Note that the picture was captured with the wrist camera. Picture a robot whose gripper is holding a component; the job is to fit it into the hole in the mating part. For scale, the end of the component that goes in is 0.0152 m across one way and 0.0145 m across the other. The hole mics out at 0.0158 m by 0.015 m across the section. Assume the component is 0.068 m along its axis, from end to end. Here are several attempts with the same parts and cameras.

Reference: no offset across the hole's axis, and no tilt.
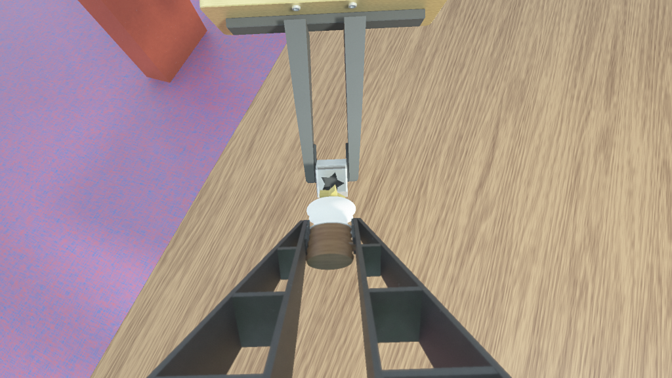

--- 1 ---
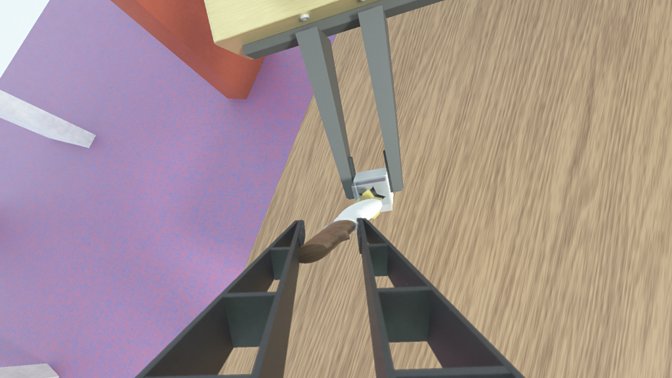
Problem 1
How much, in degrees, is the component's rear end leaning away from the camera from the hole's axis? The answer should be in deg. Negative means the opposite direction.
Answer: -3.9
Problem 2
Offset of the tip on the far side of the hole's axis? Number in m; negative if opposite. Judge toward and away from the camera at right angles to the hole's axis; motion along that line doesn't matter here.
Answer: 0.0000
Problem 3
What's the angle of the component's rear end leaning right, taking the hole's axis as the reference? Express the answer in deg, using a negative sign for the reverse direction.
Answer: -17.1
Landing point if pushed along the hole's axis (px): [371, 198]
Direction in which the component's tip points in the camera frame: [0.46, -0.28, 0.84]

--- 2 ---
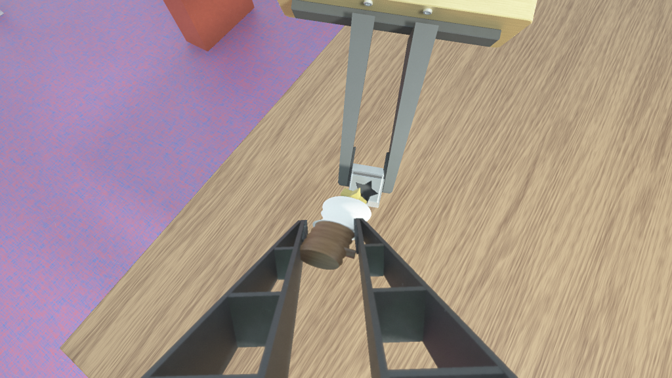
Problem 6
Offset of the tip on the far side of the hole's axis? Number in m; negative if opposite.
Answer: -0.0004
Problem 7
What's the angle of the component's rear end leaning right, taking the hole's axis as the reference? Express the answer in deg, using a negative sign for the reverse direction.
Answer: -9.7
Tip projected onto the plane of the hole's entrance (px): [354, 190]
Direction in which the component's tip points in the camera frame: [0.27, -0.35, 0.90]

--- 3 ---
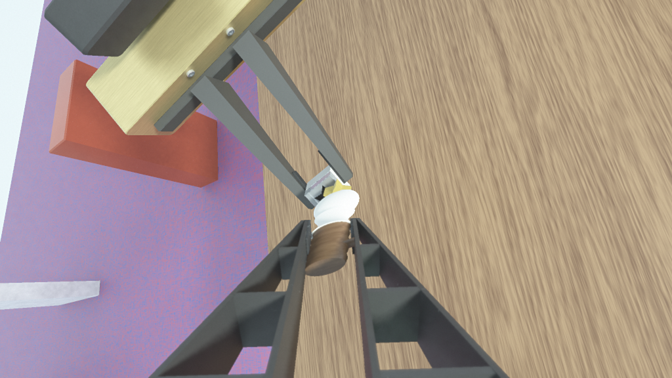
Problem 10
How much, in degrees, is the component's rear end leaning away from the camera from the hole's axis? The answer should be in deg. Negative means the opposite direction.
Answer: 5.8
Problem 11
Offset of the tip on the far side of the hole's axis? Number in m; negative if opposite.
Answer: -0.0053
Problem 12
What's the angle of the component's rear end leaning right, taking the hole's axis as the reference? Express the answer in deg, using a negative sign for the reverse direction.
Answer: -5.3
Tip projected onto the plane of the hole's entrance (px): [338, 189]
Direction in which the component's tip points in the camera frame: [0.09, -0.46, 0.88]

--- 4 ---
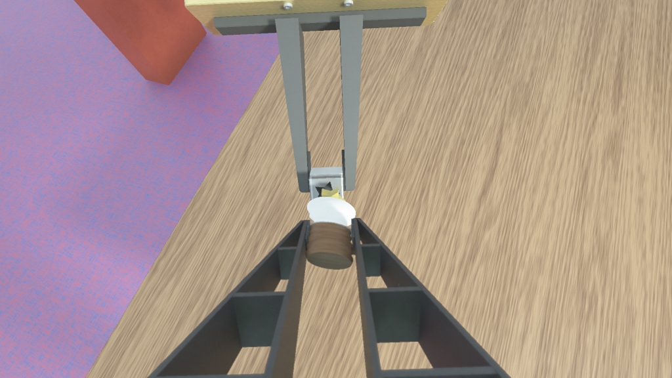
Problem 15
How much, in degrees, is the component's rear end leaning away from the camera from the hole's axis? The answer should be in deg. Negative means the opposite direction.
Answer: -0.4
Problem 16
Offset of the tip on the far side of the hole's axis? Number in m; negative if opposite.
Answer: -0.0003
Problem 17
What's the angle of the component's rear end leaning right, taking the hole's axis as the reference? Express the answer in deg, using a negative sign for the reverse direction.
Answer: -0.2
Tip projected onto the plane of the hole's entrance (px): [332, 193]
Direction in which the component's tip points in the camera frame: [0.01, -0.36, 0.93]

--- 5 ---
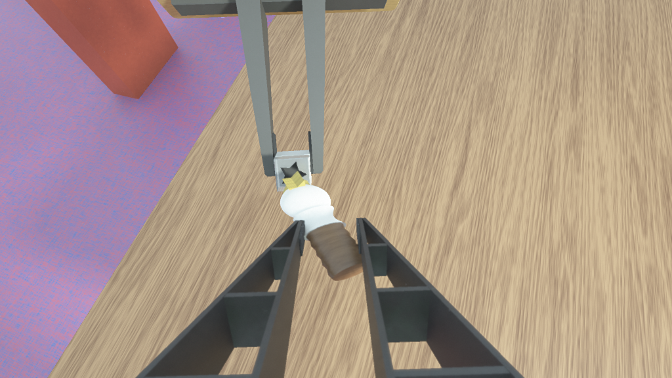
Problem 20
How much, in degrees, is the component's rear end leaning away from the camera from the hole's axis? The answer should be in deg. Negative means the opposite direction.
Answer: 14.5
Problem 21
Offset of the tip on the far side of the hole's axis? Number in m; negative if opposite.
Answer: 0.0021
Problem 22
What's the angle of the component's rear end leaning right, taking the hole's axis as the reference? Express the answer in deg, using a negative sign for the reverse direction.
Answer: 26.9
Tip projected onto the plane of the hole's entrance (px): [294, 178]
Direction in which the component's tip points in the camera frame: [-0.45, -0.57, 0.69]

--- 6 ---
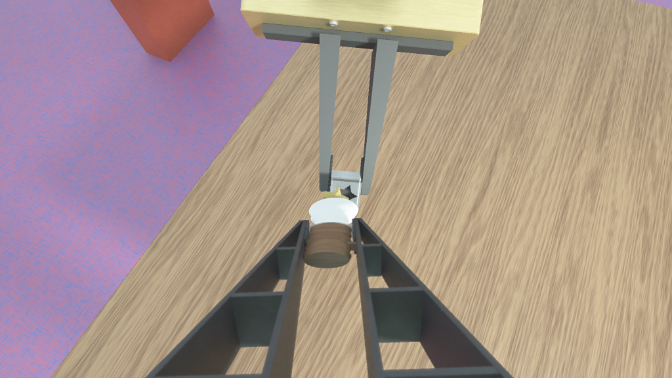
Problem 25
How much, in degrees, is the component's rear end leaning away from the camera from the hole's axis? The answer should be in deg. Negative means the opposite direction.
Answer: -1.6
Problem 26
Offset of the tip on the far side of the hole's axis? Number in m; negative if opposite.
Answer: -0.0093
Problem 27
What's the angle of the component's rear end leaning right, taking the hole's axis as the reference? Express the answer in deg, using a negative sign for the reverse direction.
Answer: -2.8
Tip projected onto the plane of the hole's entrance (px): [335, 182]
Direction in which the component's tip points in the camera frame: [0.05, -0.35, 0.94]

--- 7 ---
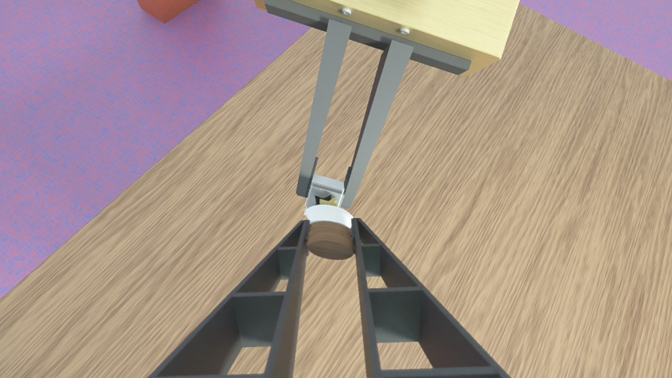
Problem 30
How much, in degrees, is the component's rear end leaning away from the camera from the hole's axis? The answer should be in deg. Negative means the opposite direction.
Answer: -10.4
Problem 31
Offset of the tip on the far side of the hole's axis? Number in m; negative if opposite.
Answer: 0.0009
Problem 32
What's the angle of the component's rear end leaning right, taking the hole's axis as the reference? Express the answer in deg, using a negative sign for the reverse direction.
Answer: 0.7
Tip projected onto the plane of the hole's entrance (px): [329, 207]
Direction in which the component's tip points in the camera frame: [-0.02, -0.20, 0.98]
